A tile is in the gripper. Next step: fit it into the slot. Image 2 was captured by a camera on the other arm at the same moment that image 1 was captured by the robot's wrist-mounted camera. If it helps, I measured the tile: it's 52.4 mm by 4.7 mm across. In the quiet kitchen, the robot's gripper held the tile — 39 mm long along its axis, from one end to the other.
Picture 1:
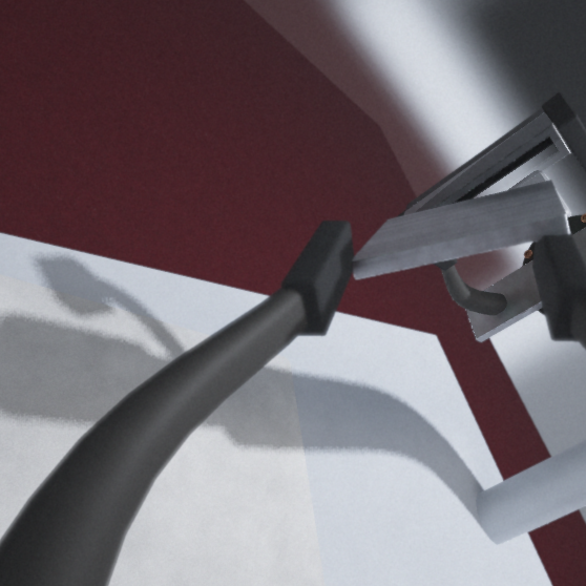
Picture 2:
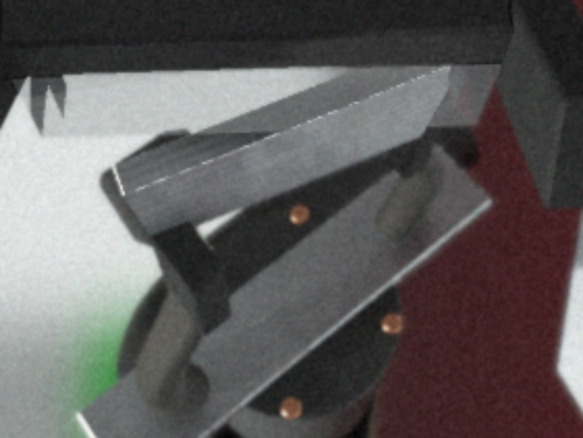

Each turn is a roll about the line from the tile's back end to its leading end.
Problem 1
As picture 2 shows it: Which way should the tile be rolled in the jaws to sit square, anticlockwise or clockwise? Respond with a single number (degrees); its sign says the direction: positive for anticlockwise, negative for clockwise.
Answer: 15

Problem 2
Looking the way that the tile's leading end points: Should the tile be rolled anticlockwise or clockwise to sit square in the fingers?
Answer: clockwise
